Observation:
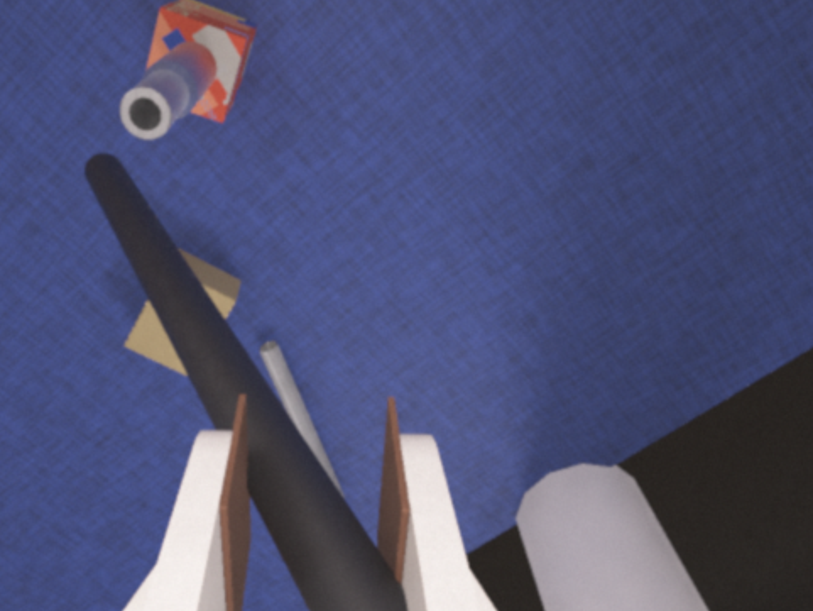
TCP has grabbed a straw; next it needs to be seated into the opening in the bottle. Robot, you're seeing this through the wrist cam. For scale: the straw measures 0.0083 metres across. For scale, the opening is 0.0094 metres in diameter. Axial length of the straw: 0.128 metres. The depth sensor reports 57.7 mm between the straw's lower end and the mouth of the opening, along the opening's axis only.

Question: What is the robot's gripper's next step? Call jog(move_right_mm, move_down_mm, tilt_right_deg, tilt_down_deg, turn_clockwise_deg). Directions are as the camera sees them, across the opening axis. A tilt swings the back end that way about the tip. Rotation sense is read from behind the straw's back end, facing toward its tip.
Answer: jog(-3.8, 0.1, -25, -3, 0)
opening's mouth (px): (145, 114)
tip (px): (104, 171)
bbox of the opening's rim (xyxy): [128, 97, 161, 130]
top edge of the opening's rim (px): (143, 97)
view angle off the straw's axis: 20°
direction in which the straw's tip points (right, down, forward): [-0.42, -0.48, 0.77]
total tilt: 25°
